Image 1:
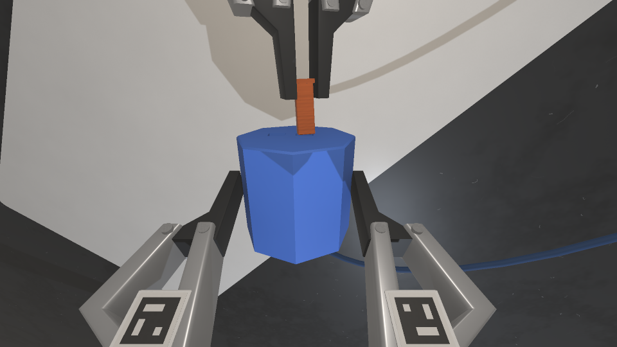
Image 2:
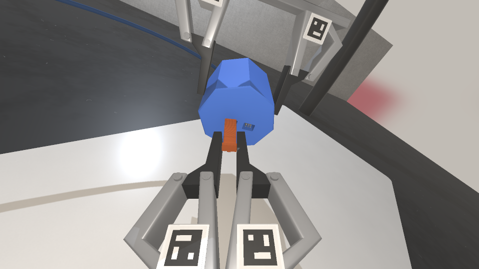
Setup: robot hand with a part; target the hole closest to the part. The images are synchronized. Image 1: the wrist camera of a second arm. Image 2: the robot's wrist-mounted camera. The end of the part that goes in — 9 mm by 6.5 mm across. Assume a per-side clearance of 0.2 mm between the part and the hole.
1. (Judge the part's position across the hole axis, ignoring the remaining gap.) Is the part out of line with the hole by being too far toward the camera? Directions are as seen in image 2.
Yes
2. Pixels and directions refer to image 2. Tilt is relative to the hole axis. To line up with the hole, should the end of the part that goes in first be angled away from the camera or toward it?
away
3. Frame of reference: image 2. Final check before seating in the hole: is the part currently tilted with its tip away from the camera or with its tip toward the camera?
It is tilted with its tip 6° toward the camera.
